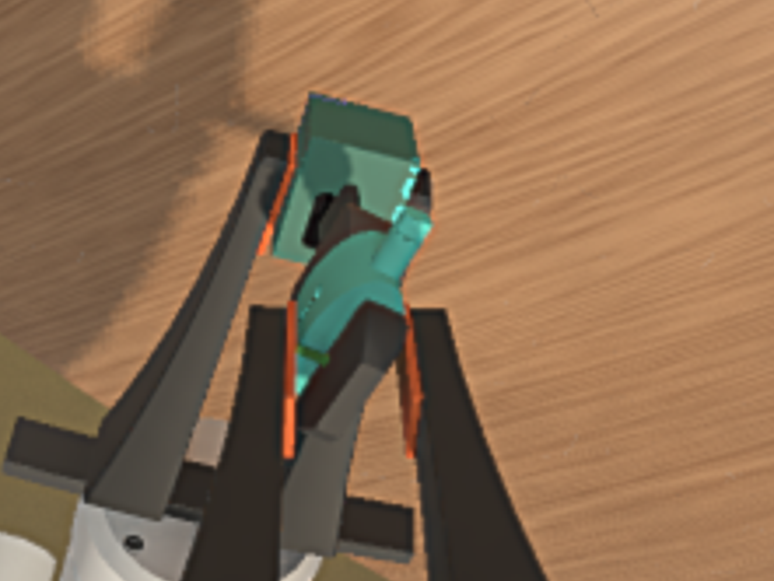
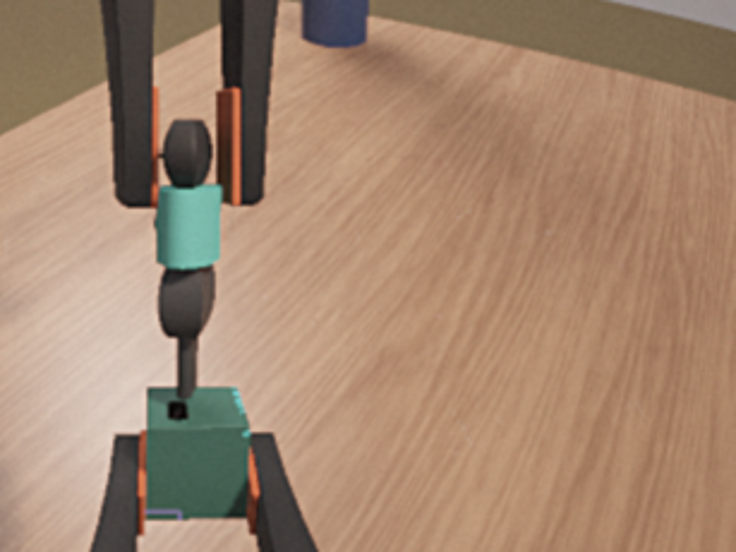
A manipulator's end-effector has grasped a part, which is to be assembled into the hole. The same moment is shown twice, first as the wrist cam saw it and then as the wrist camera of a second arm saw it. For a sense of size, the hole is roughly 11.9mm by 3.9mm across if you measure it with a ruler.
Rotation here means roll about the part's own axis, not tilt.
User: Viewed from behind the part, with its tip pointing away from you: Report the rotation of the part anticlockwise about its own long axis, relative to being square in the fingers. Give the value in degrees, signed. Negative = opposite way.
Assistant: -27
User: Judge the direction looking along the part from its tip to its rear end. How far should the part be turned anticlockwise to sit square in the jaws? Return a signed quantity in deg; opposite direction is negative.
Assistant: -27
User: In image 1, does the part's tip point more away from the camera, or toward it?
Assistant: Away
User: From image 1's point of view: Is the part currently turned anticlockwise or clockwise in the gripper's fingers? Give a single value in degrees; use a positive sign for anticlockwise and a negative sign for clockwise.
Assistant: -27
